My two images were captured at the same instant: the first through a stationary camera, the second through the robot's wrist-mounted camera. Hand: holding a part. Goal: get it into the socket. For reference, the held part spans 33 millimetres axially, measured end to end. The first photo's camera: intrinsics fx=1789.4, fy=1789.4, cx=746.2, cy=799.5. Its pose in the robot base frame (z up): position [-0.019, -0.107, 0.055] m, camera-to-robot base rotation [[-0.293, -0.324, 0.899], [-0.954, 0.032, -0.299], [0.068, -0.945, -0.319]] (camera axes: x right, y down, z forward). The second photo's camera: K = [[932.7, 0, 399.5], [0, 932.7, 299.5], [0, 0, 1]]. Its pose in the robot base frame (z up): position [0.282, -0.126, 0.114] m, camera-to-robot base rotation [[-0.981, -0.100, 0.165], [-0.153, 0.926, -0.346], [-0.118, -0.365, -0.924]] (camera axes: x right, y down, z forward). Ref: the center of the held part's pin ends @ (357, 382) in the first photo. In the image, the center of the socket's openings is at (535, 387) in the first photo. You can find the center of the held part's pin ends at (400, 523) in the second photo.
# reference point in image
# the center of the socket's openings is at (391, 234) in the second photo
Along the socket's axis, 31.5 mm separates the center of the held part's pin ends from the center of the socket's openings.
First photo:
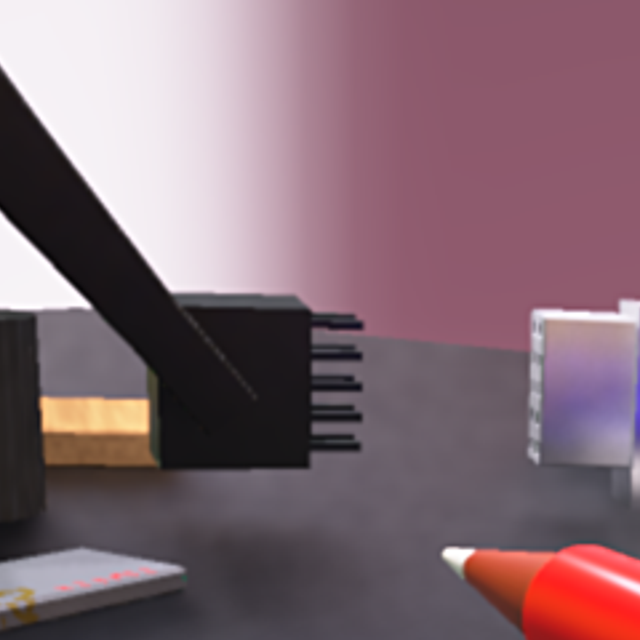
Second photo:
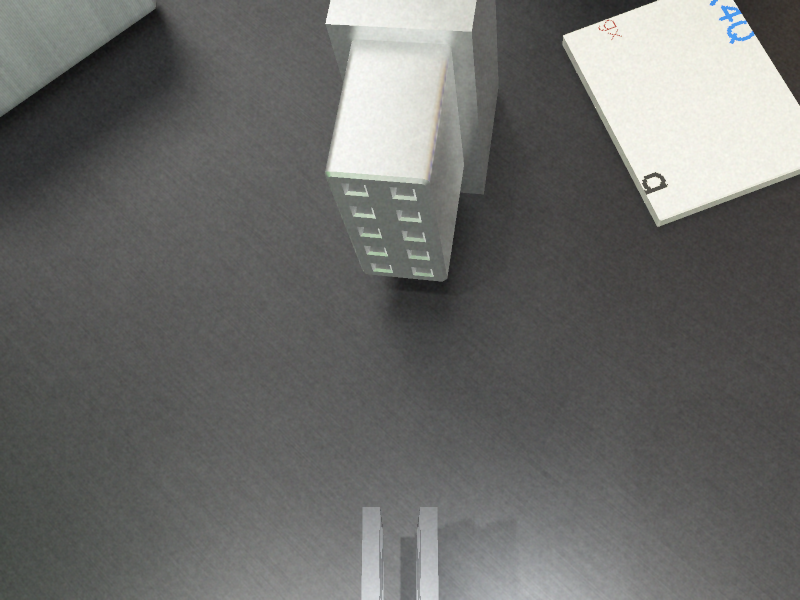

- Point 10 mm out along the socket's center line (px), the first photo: (479, 385)
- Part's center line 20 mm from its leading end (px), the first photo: (236, 381)
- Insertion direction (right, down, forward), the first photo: [0.95, -0.03, 0.30]
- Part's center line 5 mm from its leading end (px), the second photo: (400, 575)
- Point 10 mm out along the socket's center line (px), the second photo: (377, 317)
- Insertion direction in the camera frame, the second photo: [0.15, -0.93, 0.35]
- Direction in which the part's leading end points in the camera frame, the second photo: [0.00, -0.93, 0.36]
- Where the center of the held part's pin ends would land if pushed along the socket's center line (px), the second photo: (443, 237)
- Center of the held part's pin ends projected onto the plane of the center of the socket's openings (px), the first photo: (541, 389)
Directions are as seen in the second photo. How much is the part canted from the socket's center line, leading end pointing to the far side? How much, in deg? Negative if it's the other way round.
1
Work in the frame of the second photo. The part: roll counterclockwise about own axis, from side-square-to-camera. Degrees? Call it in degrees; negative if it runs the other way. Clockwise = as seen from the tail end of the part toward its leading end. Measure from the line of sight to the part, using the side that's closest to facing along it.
0
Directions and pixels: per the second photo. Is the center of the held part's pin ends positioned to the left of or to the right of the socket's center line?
Right
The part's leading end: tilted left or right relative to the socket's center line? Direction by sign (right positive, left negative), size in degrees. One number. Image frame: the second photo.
-9
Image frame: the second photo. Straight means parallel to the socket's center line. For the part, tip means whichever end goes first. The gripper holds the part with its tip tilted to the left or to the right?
The tip is tilted to the left.
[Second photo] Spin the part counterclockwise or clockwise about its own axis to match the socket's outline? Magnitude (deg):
7° counterclockwise
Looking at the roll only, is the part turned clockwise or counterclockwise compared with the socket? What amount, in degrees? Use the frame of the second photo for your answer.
7° clockwise
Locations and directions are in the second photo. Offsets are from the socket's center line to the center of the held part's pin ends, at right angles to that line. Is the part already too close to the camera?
Yes
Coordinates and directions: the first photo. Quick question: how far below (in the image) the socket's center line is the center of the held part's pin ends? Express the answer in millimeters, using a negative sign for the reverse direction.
0.3
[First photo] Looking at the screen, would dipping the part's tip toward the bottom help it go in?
Yes
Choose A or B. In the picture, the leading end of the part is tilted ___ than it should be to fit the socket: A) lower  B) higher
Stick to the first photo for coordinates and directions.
B
